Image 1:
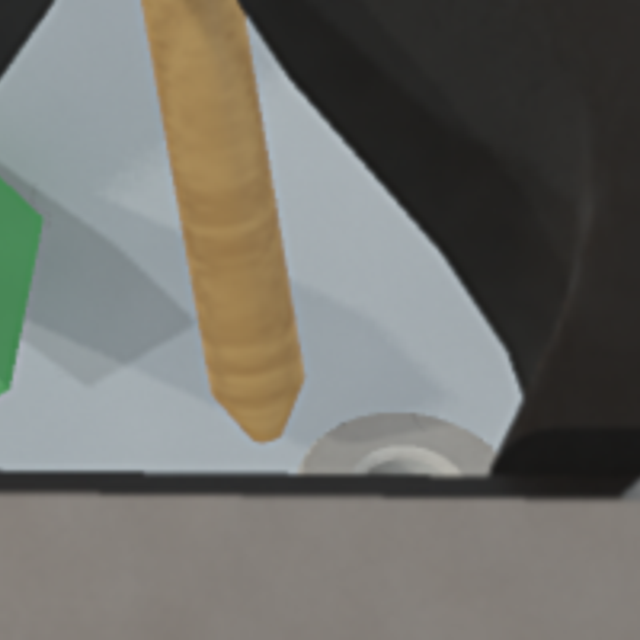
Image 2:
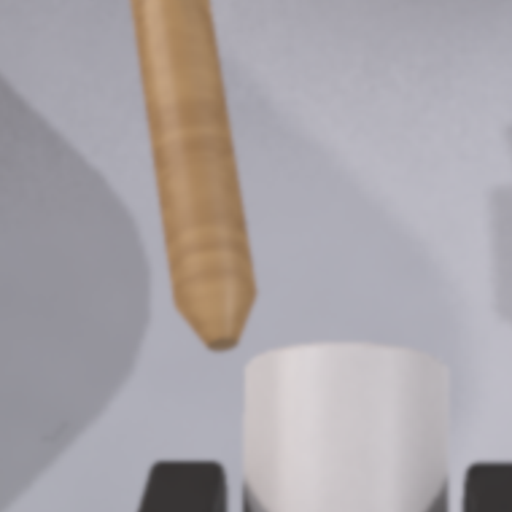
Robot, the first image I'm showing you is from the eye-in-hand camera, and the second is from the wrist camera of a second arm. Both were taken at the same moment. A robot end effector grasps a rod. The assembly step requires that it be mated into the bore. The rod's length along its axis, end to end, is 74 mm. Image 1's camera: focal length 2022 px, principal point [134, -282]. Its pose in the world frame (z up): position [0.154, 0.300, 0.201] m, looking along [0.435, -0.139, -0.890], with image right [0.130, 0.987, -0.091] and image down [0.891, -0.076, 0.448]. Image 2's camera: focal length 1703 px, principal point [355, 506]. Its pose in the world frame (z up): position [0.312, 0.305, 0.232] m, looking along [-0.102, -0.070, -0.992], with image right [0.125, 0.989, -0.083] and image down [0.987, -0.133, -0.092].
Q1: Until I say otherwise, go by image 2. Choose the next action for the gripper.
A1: Tilt the rod's back end 9.5° right and 9.7° to the near side, pivoting on its leading end. Shift the rod 1.14 cm right and 0.37 cm to the near side. Then guide it straight in.
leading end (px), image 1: [266, 431]
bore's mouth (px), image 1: [409, 488]
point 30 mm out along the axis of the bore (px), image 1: [432, 180]
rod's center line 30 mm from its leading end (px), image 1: [208, 97]
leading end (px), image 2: [222, 344]
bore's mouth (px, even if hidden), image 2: [347, 367]
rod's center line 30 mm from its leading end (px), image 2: [180, 66]
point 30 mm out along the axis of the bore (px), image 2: [350, 53]
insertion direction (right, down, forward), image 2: [-0.01, 0.99, -0.16]
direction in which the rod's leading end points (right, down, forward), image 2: [0.16, 0.94, -0.31]
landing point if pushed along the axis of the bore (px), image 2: [222, 374]
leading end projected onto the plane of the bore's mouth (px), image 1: [264, 458]
